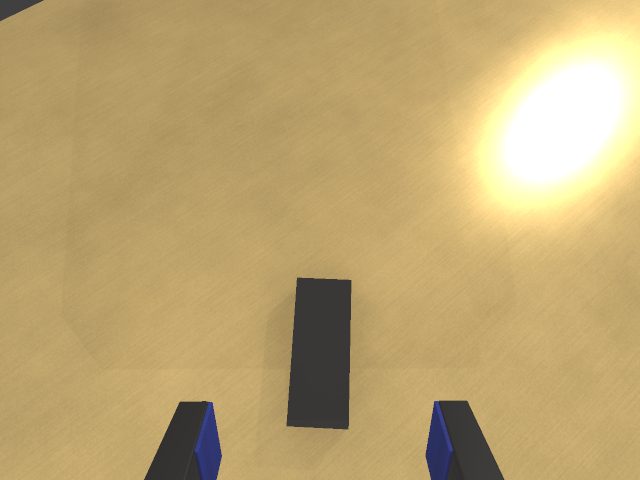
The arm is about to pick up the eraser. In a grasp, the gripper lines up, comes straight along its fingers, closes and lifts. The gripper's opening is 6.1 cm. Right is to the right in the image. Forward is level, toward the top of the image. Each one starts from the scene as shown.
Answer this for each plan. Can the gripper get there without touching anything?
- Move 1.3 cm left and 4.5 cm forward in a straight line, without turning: Yes
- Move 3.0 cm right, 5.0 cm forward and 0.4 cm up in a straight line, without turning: Yes
